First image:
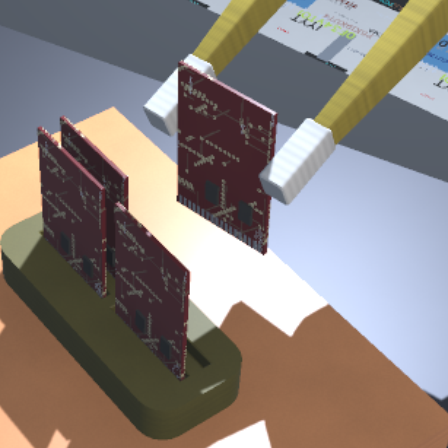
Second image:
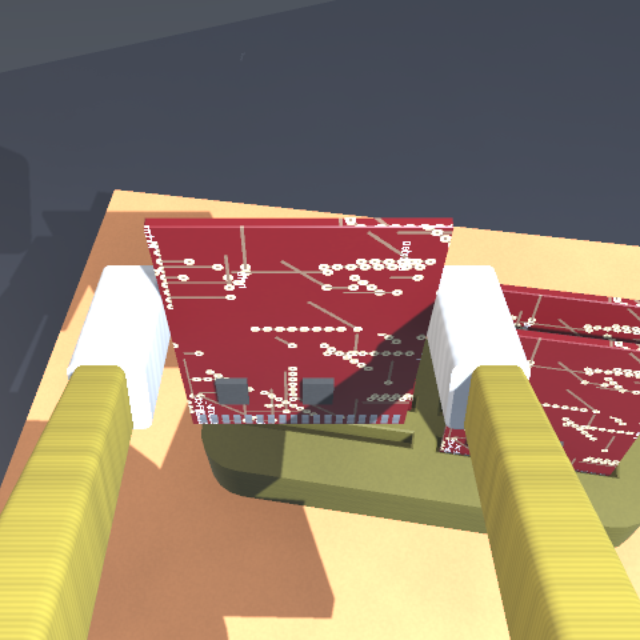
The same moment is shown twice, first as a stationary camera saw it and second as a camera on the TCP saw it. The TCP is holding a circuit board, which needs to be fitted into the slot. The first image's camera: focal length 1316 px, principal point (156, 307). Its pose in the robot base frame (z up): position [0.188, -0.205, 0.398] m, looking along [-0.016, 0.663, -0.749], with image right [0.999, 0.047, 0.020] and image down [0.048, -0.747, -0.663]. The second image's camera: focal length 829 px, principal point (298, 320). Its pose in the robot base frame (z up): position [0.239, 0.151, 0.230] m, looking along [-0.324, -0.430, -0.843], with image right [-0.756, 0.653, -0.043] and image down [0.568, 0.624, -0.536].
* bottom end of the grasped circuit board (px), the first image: (221, 227)
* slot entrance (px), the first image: (170, 328)
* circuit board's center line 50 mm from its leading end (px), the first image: (226, 103)
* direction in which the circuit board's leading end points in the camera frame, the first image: [0.01, 0.69, 0.73]
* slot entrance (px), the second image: (326, 427)
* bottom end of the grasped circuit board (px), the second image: (298, 420)
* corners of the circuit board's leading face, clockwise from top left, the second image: (194, 416), (403, 416), (403, 424), (193, 424)
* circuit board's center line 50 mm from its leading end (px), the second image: (298, 252)
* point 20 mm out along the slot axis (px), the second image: (324, 387)
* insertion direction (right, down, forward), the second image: [0.04, 0.54, 0.84]
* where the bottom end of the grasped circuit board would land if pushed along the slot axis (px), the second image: (306, 499)
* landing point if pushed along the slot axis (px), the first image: (214, 308)
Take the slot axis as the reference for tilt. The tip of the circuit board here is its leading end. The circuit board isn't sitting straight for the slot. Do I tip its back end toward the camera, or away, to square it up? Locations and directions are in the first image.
Toward
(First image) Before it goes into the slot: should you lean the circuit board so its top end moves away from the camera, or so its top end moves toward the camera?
toward
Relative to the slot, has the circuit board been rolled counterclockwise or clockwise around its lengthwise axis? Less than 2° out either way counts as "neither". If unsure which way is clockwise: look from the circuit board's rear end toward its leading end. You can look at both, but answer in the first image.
counterclockwise
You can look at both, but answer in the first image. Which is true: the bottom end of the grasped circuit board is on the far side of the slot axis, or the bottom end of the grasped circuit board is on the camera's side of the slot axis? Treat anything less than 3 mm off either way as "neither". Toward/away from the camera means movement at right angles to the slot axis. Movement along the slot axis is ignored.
far side
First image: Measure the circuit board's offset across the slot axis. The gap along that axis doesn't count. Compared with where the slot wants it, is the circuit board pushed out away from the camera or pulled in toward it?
Pushed out
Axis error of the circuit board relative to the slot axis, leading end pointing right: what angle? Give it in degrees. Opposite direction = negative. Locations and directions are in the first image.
2
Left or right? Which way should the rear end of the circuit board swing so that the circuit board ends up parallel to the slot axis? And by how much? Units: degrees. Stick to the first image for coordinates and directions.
right, 2°
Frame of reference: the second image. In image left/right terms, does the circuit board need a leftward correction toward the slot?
No
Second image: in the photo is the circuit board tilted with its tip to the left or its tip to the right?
left
